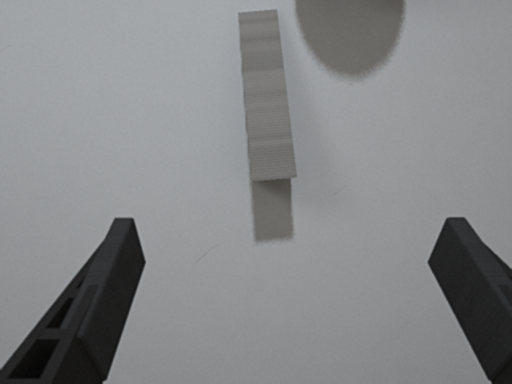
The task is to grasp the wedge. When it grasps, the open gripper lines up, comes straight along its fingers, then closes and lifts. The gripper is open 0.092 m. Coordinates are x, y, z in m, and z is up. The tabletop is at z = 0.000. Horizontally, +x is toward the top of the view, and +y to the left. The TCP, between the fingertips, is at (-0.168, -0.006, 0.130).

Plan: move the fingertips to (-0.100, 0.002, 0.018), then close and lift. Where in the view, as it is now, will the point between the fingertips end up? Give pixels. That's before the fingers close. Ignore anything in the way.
(260, 103)

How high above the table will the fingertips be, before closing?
0.018 m

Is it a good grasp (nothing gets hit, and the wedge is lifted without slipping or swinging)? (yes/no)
yes

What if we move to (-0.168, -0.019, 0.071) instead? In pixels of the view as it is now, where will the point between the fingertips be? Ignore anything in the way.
(305, 221)

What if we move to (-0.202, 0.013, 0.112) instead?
(231, 326)

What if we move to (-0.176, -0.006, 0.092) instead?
(279, 245)

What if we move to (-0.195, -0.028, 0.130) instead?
(358, 327)

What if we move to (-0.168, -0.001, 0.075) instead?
(268, 221)

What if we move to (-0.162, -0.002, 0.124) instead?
(274, 220)

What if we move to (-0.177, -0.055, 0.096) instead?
(401, 250)
